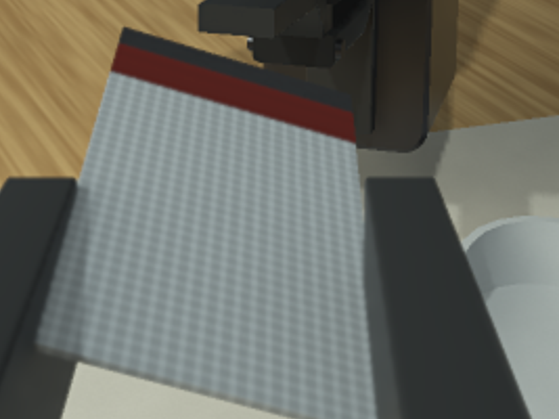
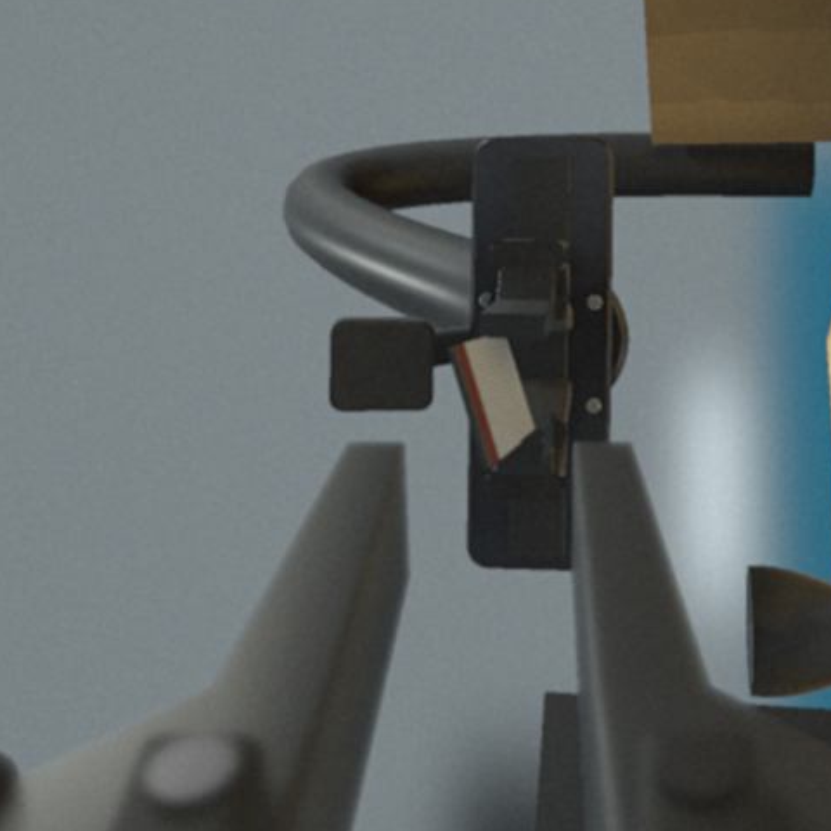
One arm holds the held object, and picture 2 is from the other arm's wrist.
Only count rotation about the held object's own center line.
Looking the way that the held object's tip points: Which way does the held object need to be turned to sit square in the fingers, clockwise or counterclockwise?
counterclockwise
